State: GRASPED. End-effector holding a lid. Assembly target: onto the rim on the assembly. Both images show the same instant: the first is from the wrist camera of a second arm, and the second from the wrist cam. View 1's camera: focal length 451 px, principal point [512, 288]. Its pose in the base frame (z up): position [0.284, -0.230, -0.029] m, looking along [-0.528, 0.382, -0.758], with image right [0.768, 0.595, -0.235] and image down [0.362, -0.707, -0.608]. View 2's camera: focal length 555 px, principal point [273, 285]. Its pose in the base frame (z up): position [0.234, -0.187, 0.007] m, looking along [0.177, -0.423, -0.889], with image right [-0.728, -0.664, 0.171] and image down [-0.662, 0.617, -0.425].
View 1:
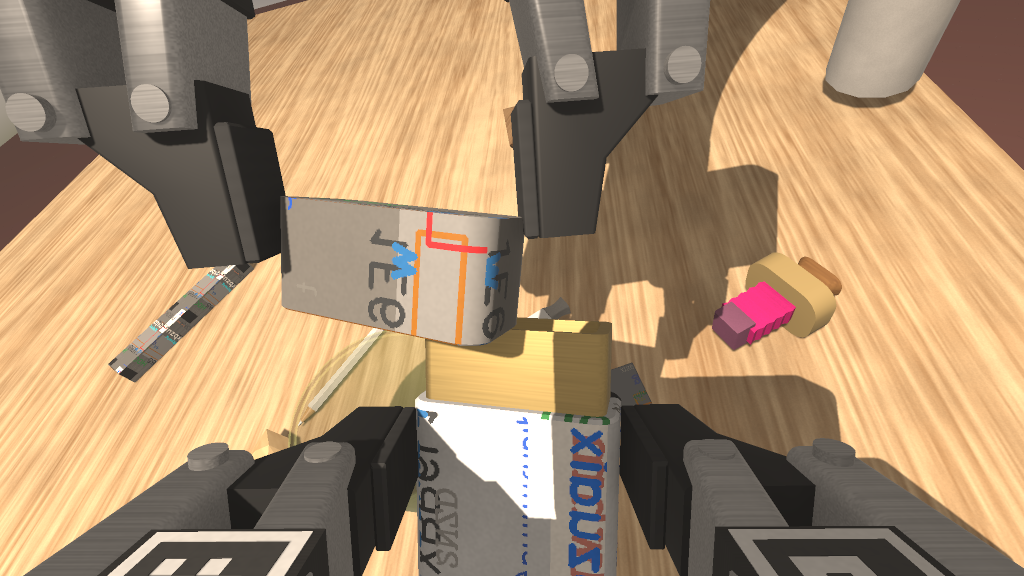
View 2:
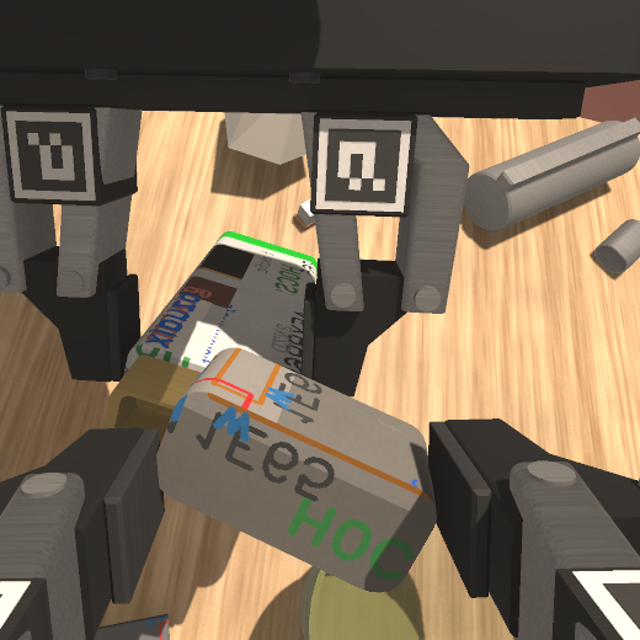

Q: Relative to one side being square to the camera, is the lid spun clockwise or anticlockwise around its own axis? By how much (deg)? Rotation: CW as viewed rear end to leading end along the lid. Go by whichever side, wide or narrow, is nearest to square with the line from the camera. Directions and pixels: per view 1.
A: 33.8° clockwise
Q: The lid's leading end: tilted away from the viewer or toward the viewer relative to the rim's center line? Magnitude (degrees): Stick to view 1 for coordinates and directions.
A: 5.9° away
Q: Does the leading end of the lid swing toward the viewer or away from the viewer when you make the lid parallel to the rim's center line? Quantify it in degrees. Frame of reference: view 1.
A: 5.9° toward
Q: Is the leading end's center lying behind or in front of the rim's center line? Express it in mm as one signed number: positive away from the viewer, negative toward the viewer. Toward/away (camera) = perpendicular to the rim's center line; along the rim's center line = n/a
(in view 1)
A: -3.6
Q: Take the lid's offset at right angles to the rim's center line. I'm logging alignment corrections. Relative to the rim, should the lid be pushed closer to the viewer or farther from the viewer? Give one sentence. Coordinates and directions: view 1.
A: It should be pushed farther from the viewer.
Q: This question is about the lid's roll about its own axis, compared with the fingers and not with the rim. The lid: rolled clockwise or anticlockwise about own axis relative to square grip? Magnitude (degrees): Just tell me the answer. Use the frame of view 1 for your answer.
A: 23.9° clockwise
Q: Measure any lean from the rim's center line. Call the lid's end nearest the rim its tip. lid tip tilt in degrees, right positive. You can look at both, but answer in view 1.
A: -4.2
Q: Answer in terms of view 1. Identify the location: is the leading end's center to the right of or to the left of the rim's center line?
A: left
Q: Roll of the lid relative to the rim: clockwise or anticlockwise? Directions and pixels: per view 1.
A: clockwise
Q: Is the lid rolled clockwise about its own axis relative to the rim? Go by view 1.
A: yes
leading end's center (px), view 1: [399, 314]
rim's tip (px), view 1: [518, 323]
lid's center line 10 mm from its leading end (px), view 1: [401, 255]
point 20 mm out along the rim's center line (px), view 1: [519, 212]
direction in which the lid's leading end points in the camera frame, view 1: [-0.09, 0.98, 0.19]
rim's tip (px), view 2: [192, 443]
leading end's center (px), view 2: [305, 430]
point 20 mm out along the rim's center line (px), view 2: [159, 524]
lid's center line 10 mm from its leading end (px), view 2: [297, 462]
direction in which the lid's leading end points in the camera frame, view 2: [0.19, -0.23, 0.95]
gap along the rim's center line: 2.5 mm
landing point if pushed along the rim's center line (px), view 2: [306, 422]
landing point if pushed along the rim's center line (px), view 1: [399, 329]
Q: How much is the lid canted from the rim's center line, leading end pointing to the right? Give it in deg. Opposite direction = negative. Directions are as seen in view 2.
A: 5.8
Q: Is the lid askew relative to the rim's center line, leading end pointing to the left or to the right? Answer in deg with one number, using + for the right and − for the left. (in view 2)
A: 5.8
